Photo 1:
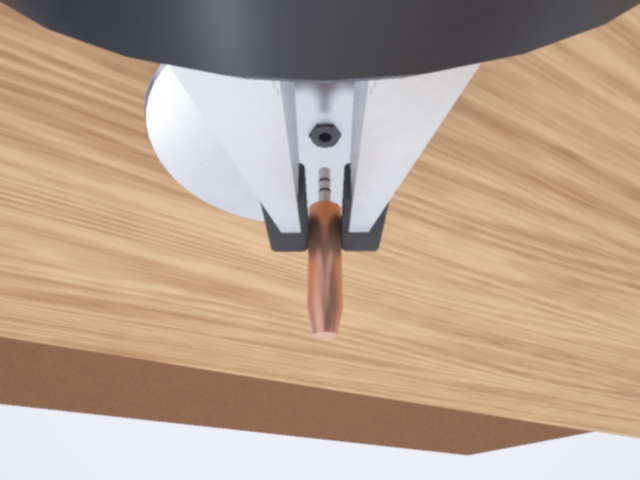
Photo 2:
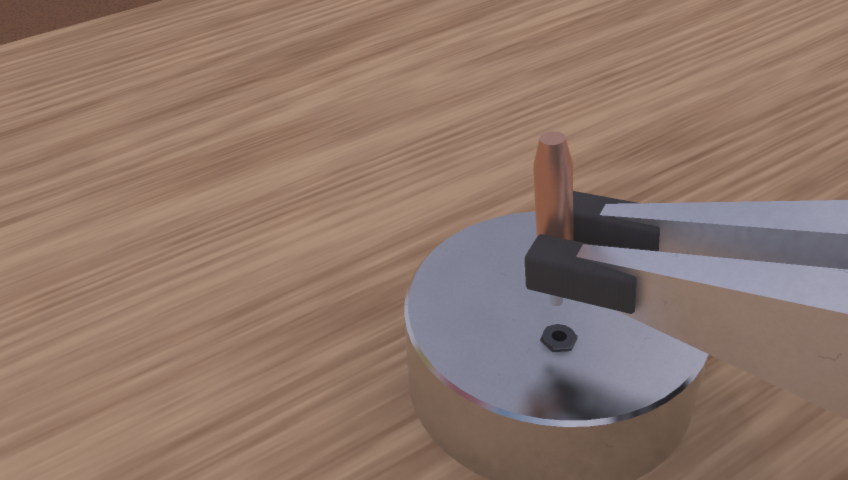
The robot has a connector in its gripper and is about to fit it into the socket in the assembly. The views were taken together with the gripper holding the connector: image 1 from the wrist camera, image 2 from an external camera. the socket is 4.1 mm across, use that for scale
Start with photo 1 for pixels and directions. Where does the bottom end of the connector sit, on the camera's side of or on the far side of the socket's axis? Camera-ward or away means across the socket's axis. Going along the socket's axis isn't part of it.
Far side

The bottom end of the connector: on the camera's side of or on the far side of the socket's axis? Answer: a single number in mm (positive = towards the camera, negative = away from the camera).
-1.7

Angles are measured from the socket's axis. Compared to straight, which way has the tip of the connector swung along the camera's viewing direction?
Toward the camera

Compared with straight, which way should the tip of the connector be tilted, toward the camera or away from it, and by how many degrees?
Away from the camera, 5°

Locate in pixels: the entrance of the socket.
[325, 137]

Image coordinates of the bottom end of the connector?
[324, 169]

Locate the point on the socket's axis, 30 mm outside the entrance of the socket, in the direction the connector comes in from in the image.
[324, 216]

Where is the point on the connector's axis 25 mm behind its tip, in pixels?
[324, 243]

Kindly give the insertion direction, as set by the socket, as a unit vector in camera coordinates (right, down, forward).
[0.01, -0.84, 0.55]

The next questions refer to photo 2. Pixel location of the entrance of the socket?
[559, 336]

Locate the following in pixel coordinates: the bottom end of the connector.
[556, 303]

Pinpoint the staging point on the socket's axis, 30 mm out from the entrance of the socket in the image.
[568, 251]

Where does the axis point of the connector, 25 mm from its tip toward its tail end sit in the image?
[554, 227]

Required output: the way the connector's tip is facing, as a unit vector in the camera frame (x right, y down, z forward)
[0.11, 0.79, 0.61]

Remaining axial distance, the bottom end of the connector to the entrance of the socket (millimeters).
11.5 mm

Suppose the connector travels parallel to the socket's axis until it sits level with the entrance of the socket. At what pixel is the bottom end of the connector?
[553, 333]

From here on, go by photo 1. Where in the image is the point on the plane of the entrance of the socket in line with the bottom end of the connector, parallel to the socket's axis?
[324, 141]
